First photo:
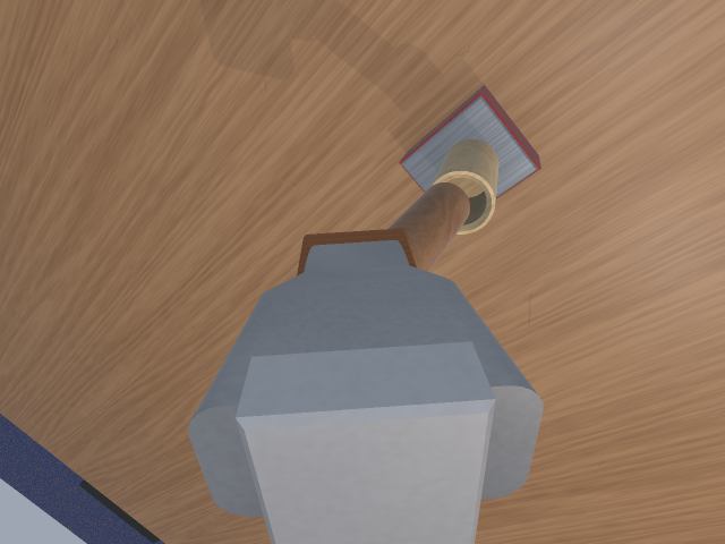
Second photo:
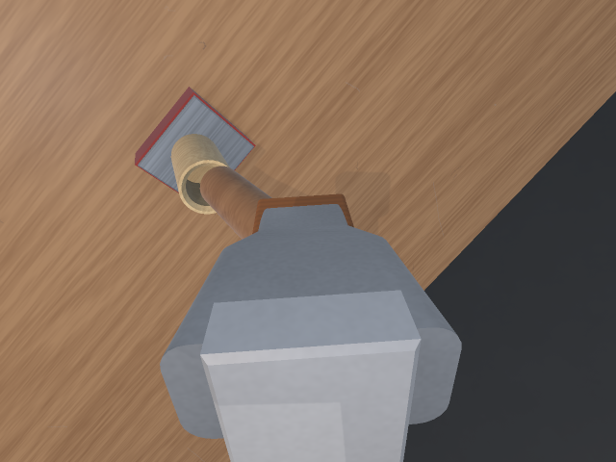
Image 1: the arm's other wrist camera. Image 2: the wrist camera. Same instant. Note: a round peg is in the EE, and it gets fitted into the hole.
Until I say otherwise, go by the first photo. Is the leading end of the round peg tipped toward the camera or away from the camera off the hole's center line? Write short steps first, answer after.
Leading end at (445, 205)
30 mm back along its center line: (419, 237)
If it were straight, that would be at (434, 238)
The difference has a component of 3.5 px away from the camera
At about 2.63 px/mm, that's 3.5 / 2.63 = 1.3 mm
Its rear end leans asin(1.3 / 30) = 2° that way, so its leading end points toward the camera
Answer: Toward
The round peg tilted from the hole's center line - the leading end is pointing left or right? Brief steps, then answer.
Leading end at (445, 205)
30 mm back along its center line: (419, 237)
If it were straight, that would be at (434, 238)
The difference has a component of 15.2 px left
At about 2.96 px/mm, that's 15.2 / 2.96 = 5.1 mm
Its rear end leans asin(5.1 / 30) = 10° that way, so its leading end points right
Answer: Right
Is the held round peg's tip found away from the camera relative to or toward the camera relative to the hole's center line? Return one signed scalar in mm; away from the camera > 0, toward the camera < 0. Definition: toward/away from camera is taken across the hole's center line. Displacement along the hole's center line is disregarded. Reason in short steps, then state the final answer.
The first photo: leading end at (445, 205), hole at (460, 203)
The second photo: leading end at (220, 186), hole at (208, 187)
Let g be the gap along the axis, d the offset away from the first photo's camera, and s the offset to the right in the first photo
s ≈ -5.0 mm
In the first photo it looks 2.0 mm out along the axis: 0.37 g + 0.93 d + 0.04 s = 2.0
In the second photo it looks 1.2 mm out along the axis: 0.38 g - 0.85 d - 0.37 s = 1.2
Solving: g = 1.9 mm, d = 1.6 mm
Answer: 1.6
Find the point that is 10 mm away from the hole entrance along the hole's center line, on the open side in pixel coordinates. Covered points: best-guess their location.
(457, 213)
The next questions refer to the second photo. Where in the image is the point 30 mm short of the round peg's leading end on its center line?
(246, 209)
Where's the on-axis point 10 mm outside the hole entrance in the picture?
(212, 196)
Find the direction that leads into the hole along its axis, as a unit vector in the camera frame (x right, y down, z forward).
[-0.37, -0.44, 0.81]
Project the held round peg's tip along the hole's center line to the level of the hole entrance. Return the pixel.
(219, 184)
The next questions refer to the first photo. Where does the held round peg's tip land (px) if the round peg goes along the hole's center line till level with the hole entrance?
(446, 204)
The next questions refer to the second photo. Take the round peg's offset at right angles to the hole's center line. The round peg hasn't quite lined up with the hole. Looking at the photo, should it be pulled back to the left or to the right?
It should be pulled back to the left.
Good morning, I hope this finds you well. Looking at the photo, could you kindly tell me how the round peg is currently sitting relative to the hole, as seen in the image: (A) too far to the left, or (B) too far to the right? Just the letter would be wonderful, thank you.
B
